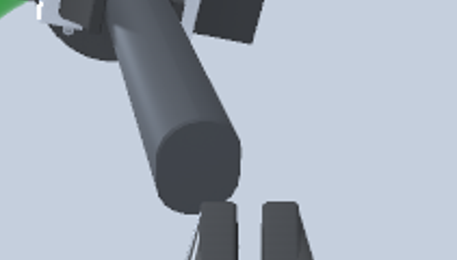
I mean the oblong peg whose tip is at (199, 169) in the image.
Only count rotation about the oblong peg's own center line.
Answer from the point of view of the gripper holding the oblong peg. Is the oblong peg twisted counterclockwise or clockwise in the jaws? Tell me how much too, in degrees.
clockwise, 15°
